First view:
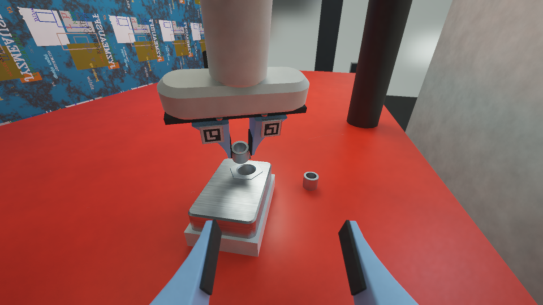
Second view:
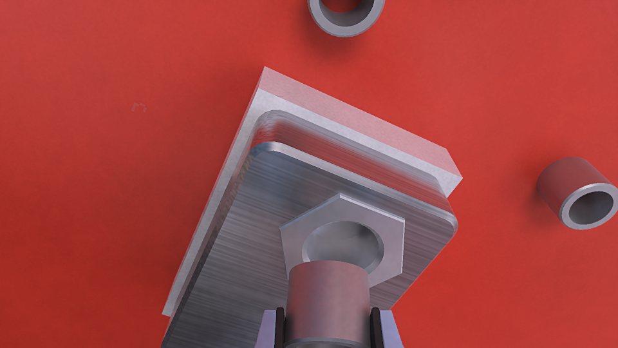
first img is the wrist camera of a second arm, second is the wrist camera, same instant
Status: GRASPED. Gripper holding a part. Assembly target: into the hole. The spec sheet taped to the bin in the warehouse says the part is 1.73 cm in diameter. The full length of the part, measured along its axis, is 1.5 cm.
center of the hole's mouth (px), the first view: [246, 169]
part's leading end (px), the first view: [240, 157]
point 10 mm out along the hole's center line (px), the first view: [245, 161]
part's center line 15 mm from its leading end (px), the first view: [240, 147]
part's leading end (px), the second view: [328, 276]
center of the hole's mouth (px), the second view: [342, 252]
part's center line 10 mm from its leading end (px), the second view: [327, 323]
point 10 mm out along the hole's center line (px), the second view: [345, 283]
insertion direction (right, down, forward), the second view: [0.00, -0.54, 0.84]
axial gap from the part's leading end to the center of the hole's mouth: 12.5 mm
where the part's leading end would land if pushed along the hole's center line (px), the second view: [326, 237]
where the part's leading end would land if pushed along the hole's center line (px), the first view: [241, 167]

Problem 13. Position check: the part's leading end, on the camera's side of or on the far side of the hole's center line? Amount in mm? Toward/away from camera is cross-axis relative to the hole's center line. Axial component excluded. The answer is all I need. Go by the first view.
far side, 4.3 mm

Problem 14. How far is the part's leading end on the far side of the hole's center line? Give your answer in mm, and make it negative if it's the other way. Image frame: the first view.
4.3

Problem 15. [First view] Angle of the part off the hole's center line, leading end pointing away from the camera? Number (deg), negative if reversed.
23

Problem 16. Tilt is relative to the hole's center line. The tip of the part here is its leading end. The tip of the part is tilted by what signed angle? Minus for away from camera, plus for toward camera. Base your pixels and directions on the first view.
-23°
